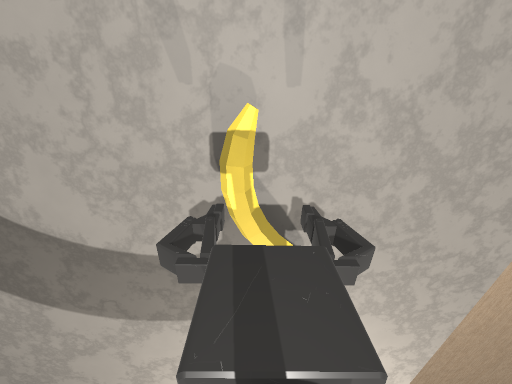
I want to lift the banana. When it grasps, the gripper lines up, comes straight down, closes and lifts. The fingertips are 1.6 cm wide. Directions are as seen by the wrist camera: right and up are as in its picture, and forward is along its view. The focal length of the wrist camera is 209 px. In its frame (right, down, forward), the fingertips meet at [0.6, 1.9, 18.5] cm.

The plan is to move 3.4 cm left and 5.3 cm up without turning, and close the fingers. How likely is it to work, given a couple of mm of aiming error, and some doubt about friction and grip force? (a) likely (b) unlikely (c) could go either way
c
